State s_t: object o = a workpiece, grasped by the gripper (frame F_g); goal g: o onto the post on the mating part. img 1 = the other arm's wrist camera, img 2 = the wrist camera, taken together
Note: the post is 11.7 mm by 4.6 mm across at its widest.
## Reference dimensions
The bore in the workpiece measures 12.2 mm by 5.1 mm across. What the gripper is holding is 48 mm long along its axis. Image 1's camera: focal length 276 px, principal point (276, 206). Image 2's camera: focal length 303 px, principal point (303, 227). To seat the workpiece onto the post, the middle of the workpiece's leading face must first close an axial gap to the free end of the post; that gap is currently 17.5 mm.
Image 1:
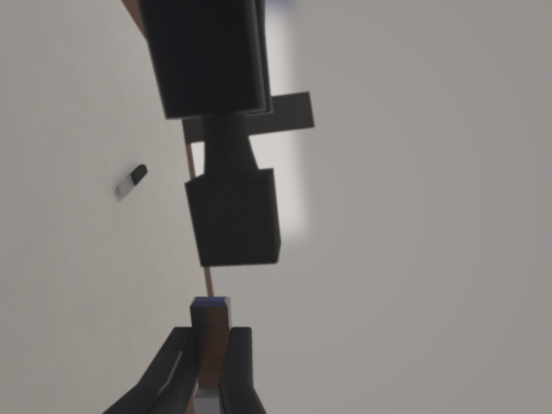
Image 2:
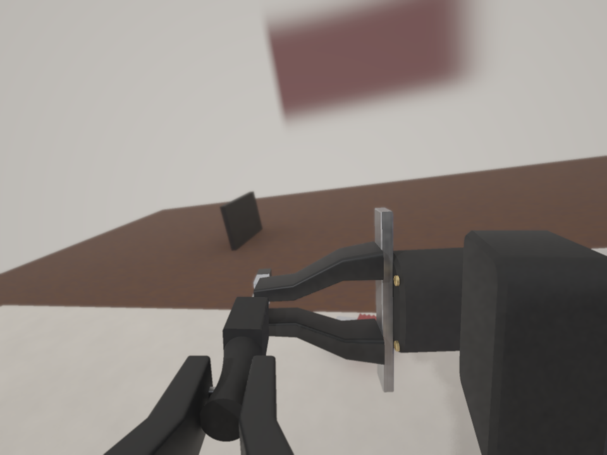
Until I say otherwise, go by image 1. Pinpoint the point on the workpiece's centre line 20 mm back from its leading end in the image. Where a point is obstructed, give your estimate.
(233, 183)

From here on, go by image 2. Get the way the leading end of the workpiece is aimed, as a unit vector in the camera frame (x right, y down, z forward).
[0.00, -0.27, 0.96]

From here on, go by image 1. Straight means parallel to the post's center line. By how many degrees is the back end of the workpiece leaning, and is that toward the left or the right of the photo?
5.3°, toward the left.

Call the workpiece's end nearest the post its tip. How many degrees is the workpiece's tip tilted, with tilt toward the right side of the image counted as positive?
5.3°

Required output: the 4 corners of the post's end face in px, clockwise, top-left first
(196, 296), (225, 296), (224, 300), (193, 300)

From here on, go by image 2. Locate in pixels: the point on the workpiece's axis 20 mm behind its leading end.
(244, 350)

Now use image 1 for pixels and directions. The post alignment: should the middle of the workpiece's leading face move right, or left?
Left

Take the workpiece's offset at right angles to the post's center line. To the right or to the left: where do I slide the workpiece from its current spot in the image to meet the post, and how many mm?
To the left, 10.3 mm

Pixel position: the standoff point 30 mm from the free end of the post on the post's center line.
(202, 206)

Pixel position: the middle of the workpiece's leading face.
(243, 254)

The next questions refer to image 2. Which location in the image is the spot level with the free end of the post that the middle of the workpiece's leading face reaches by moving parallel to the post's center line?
(258, 301)

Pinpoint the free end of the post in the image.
(251, 323)

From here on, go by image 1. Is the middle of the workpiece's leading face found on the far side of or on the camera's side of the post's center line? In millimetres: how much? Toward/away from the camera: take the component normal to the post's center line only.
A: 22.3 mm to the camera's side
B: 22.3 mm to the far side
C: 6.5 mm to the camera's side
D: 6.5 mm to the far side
C

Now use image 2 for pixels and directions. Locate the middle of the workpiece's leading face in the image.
(252, 318)

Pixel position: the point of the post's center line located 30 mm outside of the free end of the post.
(239, 362)

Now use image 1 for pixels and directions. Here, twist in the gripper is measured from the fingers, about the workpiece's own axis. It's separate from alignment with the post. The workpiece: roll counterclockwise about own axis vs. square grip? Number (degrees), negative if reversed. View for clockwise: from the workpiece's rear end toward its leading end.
-1.2

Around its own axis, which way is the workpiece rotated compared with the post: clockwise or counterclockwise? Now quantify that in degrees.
4.9° clockwise

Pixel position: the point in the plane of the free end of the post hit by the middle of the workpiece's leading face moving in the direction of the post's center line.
(245, 307)

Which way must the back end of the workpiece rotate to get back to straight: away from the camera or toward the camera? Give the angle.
Toward the camera, 1.8°

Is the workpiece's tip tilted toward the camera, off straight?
Yes.

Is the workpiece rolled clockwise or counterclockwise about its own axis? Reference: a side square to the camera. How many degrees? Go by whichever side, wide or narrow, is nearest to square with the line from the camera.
15.1° clockwise

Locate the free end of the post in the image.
(210, 298)
